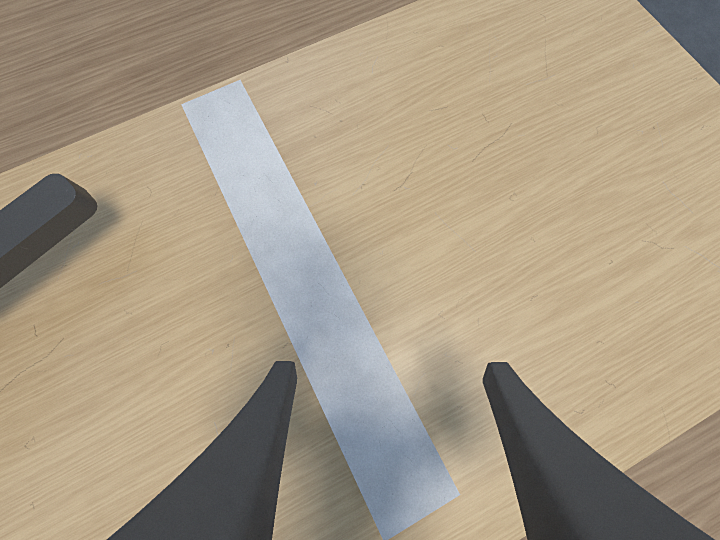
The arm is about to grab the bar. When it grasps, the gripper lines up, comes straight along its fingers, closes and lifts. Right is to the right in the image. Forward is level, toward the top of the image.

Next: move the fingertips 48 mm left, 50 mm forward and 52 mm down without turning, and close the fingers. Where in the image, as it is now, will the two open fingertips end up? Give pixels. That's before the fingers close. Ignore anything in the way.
(230, 271) and (352, 271)

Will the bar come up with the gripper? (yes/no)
no

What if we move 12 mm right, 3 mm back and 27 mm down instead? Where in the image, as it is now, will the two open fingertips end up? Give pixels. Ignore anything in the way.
(336, 375) and (491, 376)

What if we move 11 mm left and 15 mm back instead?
(263, 414) and (458, 415)

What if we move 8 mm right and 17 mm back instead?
(316, 422) and (513, 423)

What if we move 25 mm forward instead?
(299, 300) and (478, 301)

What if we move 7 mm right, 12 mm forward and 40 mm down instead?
(327, 342) and (467, 342)

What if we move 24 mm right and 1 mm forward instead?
(362, 368) and (551, 369)

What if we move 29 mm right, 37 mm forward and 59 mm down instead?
(371, 296) and (492, 296)

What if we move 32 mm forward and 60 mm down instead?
(319, 305) and (440, 305)
